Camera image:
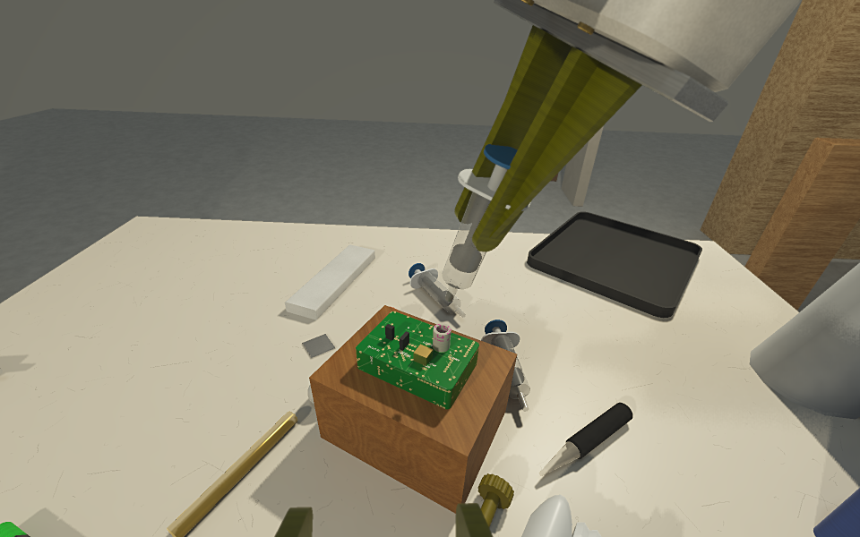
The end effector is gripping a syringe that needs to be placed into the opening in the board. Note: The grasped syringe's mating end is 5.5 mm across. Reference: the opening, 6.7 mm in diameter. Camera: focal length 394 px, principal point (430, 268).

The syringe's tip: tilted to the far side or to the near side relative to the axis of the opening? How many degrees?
Far side, 7 degrees
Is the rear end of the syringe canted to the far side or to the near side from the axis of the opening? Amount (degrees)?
Near side, 7 degrees
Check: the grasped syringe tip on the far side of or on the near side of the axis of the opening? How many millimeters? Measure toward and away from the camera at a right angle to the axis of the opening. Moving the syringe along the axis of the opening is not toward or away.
0 mm
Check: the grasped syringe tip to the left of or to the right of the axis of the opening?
Right
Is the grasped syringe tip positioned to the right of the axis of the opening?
Yes
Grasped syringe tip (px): (448, 298)
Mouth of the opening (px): (442, 329)
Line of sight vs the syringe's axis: 48 degrees
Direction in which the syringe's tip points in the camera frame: [-0.25, 0.73, 0.63]
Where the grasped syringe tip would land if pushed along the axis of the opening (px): (446, 329)
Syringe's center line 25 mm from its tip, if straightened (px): (451, 258)
